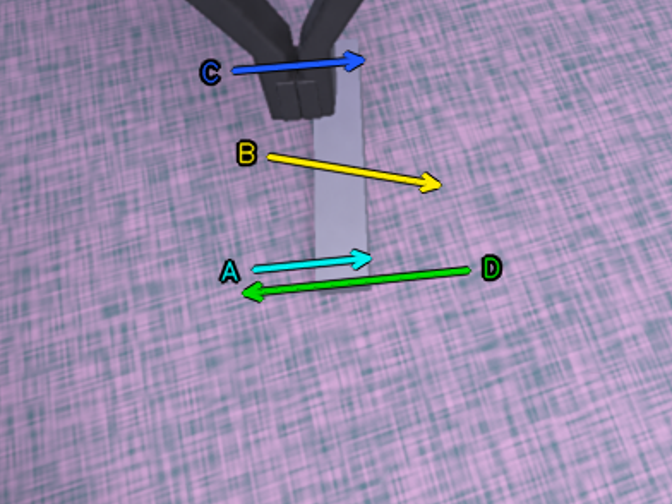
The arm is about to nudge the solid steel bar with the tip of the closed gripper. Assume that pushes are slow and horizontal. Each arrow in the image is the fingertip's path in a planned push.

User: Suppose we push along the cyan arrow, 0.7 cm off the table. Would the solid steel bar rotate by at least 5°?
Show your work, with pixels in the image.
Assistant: The push goes from (255, 269) to (367, 258).
In the image, it goes mostly right.
The center of mass is at (340, 158).
The push's line passes below the center of mass.
Pushing right, below the center of mass, turns it counterclockwise.
Answer: Yes.
